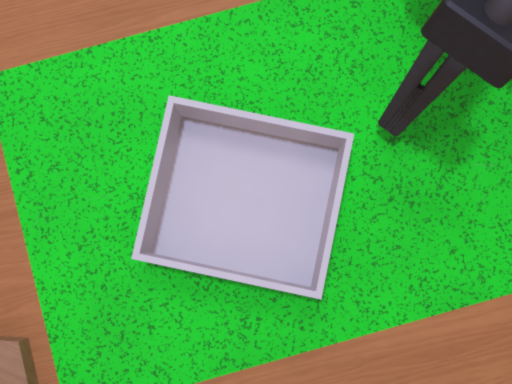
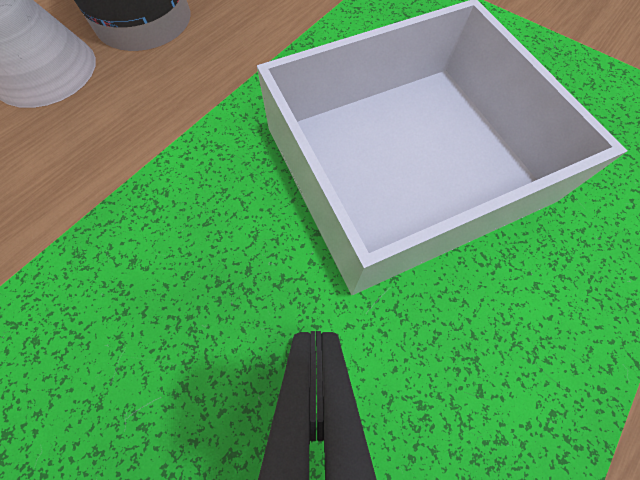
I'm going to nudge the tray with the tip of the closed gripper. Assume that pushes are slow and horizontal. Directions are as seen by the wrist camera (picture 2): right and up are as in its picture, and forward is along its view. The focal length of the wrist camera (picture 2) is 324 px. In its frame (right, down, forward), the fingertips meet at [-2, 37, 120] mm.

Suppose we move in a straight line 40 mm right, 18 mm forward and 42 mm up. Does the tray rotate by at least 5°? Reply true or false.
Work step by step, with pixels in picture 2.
The push goes from [315, 339] to [409, 226].
In picture 2, it goes mostly up.
The center of mass is at [413, 146]. Projected to the push's height, it's at [417, 138].
The push's line passes right of the center of mass.
Pushing up, right of the center of mass, turns it counterclockwise.
Answer: true
